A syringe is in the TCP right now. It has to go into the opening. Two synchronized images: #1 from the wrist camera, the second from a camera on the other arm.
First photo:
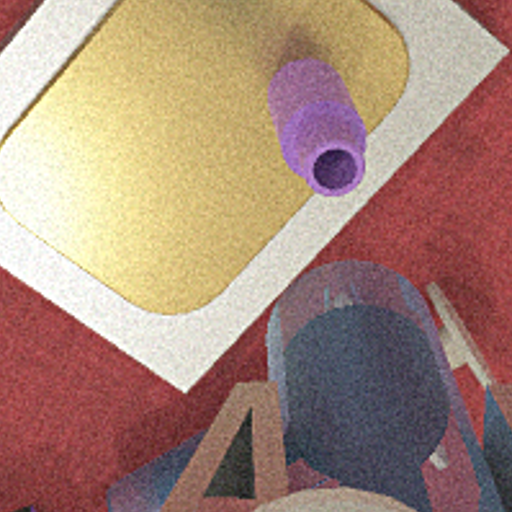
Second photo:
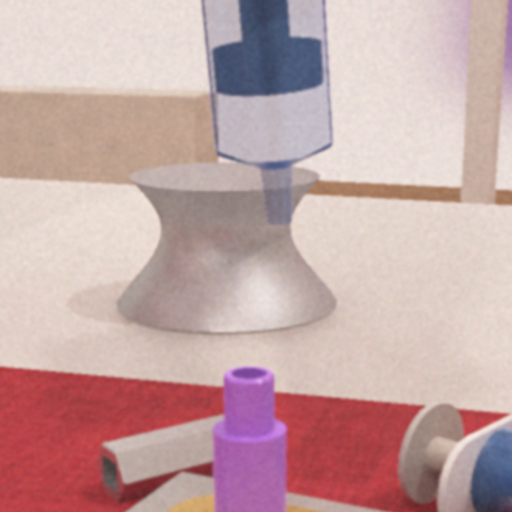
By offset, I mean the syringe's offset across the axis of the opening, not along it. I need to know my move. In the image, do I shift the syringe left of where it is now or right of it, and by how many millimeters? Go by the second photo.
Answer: Left of it, 5.3 mm
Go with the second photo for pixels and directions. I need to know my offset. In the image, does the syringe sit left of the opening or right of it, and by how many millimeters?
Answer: Right of it, 5.3 mm
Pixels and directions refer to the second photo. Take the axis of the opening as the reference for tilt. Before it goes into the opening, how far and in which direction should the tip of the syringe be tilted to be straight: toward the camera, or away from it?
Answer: 6° toward the camera
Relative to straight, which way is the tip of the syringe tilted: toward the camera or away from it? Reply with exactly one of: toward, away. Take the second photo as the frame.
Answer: away
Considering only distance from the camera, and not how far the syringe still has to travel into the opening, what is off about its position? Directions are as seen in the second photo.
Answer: It is too close to the camera
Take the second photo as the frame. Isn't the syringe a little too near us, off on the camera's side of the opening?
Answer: Yes
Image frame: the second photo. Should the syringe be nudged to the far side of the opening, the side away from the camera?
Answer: Yes
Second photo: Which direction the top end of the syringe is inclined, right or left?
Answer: It is inclined to the left.
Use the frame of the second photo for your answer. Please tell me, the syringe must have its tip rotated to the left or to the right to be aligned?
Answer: To the left.
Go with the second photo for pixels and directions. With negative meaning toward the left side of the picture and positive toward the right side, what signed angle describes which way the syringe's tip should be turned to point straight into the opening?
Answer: -4°
